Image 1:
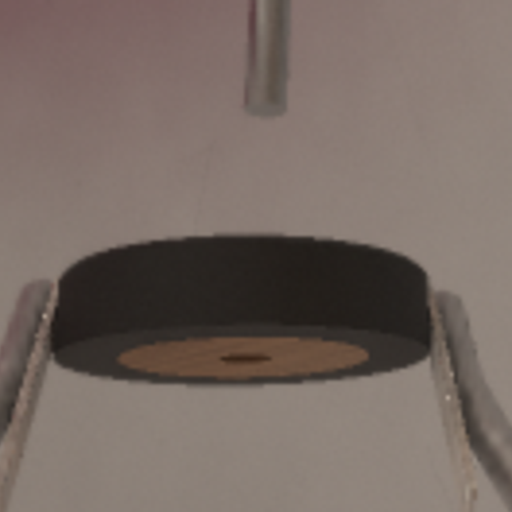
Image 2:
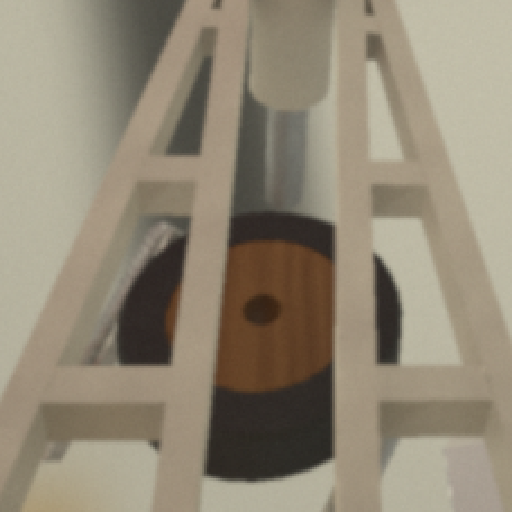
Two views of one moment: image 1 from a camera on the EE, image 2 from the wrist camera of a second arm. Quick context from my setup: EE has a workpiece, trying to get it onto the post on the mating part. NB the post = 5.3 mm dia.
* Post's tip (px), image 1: (264, 110)
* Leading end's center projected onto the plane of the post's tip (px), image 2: (266, 201)
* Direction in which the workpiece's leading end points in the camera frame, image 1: [-0.04, -0.91, 0.41]
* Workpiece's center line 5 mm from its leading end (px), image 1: (246, 321)
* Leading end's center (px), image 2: (262, 309)
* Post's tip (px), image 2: (284, 194)
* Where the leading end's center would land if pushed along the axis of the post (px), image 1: (257, 103)
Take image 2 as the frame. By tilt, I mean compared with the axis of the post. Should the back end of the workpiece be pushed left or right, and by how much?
Left, 2.0°
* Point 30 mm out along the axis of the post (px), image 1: (251, 358)
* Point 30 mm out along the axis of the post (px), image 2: (276, 342)
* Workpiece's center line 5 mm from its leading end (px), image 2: (262, 333)
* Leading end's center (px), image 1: (247, 277)
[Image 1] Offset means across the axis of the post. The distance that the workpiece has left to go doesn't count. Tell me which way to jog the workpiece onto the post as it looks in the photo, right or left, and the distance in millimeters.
Right, 1.0 millimeters
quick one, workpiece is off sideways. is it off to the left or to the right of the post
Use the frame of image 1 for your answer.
to the left
